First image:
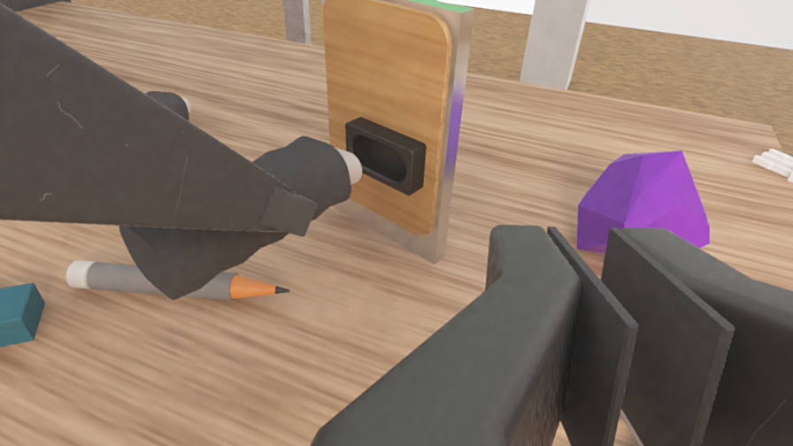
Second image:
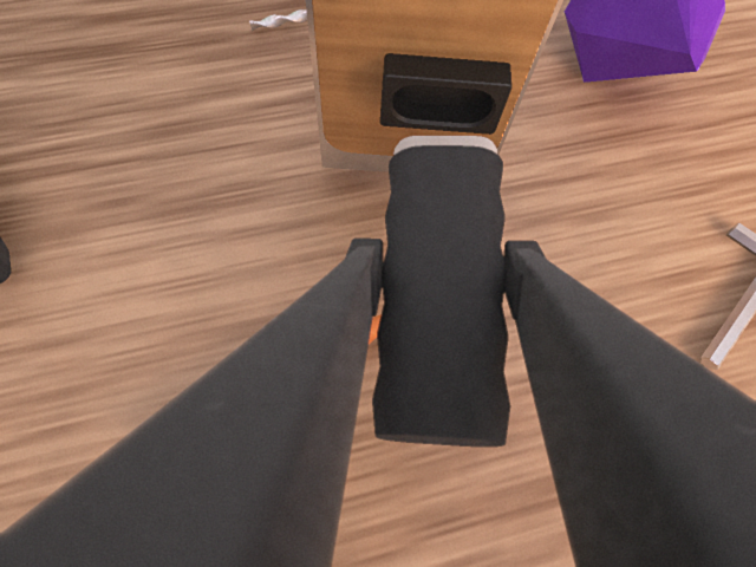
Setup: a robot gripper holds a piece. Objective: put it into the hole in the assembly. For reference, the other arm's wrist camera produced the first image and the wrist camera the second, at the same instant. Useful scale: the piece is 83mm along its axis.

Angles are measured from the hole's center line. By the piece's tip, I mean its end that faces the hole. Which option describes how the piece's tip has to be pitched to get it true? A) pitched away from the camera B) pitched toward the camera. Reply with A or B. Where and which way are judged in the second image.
A

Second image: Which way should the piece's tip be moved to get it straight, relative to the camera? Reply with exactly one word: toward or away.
away

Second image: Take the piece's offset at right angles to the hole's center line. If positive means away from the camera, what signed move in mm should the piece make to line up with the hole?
+8.8 mm

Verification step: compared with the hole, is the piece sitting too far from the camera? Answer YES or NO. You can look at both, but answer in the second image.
NO

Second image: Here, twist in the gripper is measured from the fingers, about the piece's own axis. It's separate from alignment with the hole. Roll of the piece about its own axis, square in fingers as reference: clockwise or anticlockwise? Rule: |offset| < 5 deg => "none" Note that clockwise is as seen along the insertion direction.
none

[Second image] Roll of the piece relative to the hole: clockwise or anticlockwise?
Anticlockwise

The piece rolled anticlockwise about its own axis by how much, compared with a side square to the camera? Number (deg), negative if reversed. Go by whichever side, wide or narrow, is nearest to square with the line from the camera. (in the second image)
-2

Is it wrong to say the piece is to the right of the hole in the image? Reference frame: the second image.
No
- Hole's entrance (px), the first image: (376,159)
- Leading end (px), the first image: (337,160)
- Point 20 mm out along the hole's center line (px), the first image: (345,175)
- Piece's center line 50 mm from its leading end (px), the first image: (235,214)
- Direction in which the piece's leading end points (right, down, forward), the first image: [0.65, -0.46, 0.60]
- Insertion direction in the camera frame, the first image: [0.65, -0.44, 0.62]
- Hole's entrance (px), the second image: (442,107)
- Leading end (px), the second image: (445,149)
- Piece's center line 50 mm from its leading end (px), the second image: (441,307)
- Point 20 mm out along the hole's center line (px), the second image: (441,156)
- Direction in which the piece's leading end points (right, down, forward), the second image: [0.07, -0.93, 0.37]
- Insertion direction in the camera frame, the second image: [0.06, -0.92, 0.40]
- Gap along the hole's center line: 24.2 mm
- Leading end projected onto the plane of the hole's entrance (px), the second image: (445,87)
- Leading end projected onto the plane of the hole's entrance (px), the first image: (376,141)
